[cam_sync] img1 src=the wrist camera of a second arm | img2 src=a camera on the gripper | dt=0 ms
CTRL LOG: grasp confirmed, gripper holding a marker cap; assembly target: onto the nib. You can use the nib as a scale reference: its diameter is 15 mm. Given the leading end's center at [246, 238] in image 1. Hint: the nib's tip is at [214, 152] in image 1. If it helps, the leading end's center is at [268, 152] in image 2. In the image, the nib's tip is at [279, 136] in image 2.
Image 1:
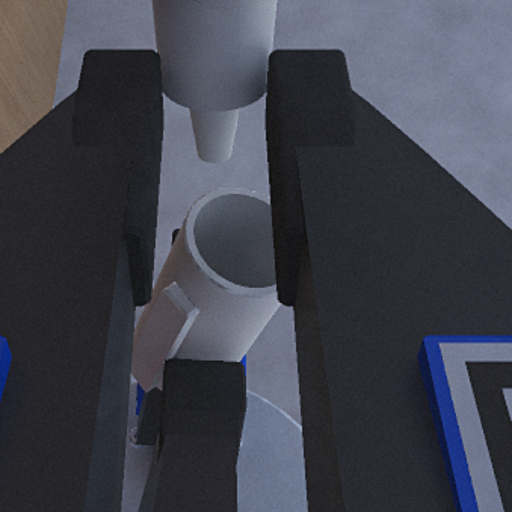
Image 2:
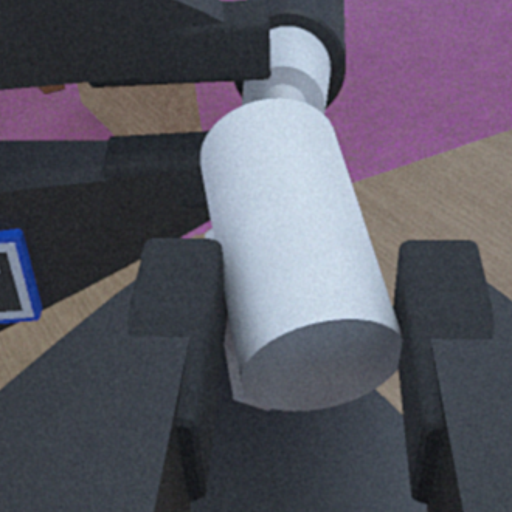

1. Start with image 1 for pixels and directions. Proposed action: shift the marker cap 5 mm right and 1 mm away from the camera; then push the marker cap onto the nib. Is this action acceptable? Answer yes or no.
No. That move goes the wrong way. Swing the marker cap's back end 17 degrees right and 13 degrees towards the camera, pivoting on its leading end. Shift the marker cap 5 mm left and 1 mm away from the camera. Then guide it straight on.
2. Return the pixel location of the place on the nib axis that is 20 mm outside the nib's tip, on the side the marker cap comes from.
[214, 263]
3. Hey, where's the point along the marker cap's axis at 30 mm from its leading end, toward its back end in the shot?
[191, 334]
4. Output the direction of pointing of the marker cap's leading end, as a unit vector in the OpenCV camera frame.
[0.28, -0.64, -0.72]
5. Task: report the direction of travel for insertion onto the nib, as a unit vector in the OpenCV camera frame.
[0.00, -0.82, -0.57]
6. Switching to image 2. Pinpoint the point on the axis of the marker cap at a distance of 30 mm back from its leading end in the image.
[315, 334]
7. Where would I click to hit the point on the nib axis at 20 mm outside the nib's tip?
[271, 202]
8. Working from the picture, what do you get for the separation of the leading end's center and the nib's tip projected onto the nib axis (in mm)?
15 mm
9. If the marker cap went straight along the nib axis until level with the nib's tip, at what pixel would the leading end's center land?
[274, 107]
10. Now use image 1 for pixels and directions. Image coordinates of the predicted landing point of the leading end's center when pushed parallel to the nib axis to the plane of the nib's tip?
[248, 156]
